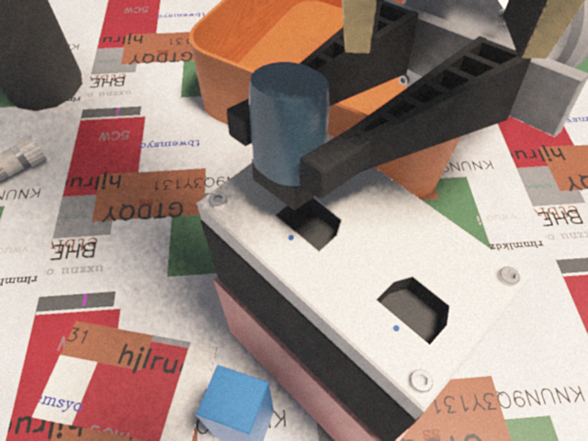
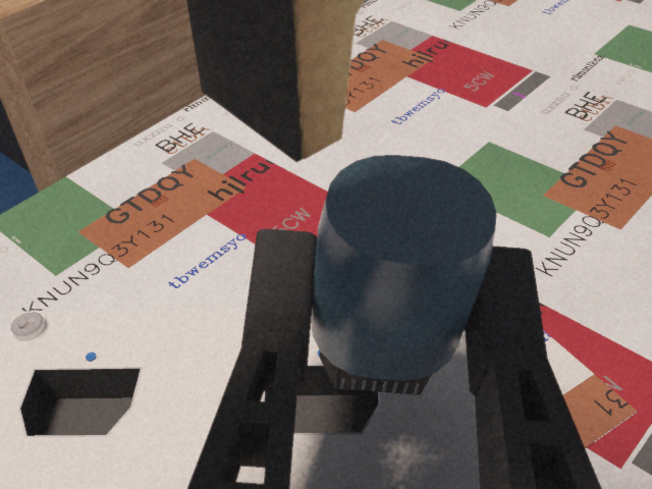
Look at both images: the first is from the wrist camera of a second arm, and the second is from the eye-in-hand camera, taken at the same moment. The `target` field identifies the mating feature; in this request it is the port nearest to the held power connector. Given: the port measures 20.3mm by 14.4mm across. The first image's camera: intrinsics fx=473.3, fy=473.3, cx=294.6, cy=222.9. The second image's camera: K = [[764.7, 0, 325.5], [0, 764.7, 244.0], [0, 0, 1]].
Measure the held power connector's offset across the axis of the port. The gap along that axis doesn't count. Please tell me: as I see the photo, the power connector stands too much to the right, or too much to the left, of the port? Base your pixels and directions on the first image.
Too much to the left
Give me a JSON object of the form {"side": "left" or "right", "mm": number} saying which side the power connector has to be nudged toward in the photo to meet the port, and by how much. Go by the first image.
{"side": "right", "mm": 8}
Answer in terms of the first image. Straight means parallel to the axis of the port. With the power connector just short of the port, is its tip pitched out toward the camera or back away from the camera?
Out toward the camera
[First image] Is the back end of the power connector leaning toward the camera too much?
No
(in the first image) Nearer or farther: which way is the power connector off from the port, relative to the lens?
Farther
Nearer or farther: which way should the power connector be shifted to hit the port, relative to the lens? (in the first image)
Nearer
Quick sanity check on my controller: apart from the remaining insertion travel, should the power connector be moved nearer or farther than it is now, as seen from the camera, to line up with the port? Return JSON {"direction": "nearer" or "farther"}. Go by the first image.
{"direction": "nearer"}
